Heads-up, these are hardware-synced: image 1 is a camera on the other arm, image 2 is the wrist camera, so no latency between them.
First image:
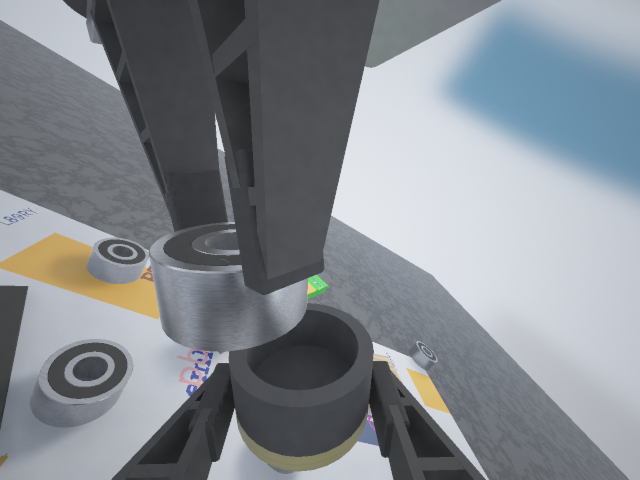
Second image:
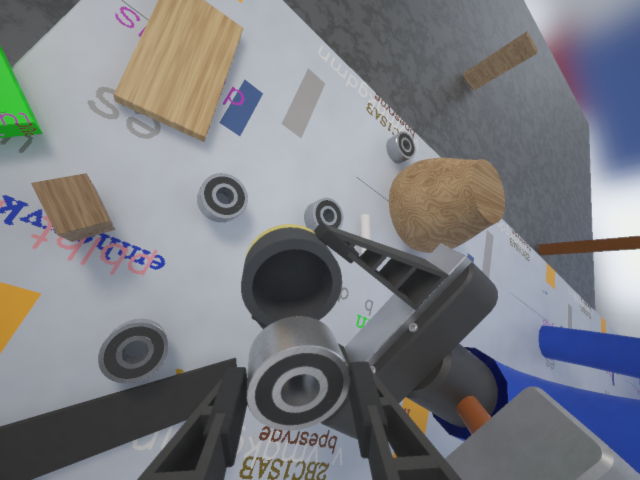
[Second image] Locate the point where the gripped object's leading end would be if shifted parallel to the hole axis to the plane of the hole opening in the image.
(289,322)
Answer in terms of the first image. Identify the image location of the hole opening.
(302,341)
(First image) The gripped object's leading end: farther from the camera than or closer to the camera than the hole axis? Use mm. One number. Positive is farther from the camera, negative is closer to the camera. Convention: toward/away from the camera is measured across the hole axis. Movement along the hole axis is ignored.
-7
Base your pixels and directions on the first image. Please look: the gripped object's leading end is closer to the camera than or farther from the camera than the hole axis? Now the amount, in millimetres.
Closer, 7 mm
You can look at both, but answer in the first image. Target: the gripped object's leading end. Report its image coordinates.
(239,302)
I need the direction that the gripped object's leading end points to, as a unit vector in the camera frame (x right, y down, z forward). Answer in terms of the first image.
[-0.05, 0.95, 0.32]
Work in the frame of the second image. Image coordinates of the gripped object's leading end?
(294,355)
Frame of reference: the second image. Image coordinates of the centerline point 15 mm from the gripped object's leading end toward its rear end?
(299,385)
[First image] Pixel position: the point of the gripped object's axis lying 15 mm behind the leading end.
(236,248)
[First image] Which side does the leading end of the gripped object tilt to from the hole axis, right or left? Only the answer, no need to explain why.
Left
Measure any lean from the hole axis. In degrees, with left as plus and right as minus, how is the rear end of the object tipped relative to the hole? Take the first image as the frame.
-2°
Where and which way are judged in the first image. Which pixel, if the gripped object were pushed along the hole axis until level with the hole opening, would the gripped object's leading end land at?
(246,367)
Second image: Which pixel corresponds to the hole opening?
(293,286)
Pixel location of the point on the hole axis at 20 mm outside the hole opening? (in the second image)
(299,312)
